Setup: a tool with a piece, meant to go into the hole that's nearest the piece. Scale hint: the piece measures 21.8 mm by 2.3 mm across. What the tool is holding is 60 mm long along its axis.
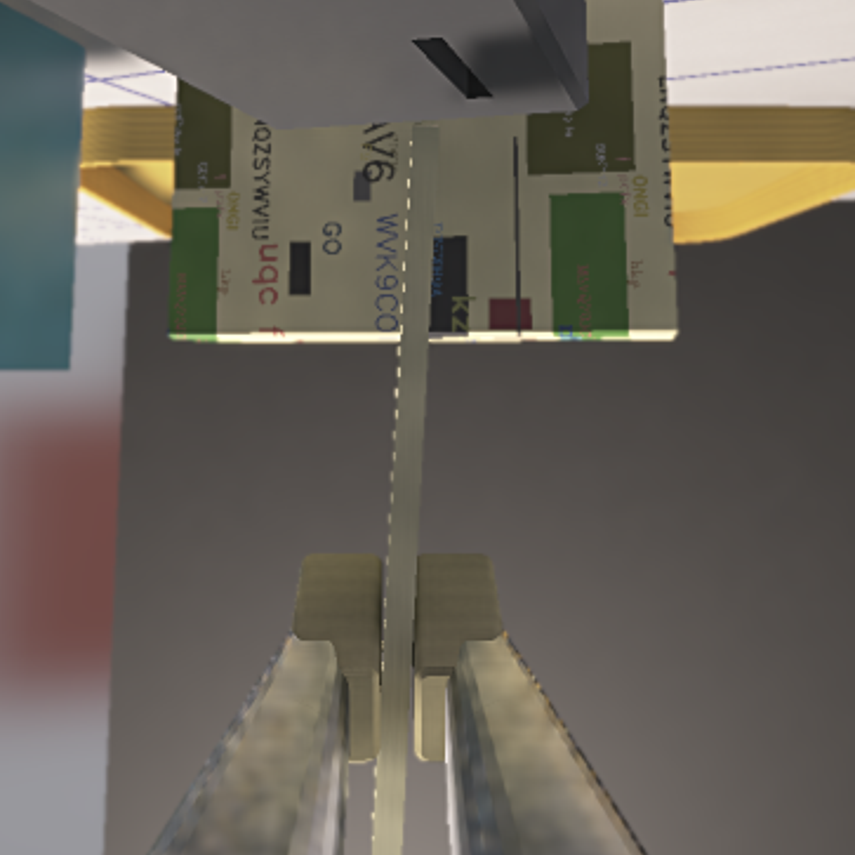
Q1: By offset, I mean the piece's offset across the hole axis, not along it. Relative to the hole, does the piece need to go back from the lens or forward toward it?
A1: Forward toward the lens, 1.5 mm.
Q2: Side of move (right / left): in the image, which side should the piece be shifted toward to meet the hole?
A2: Right
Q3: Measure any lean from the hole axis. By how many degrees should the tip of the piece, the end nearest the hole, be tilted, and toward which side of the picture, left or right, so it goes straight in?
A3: 3° to the left
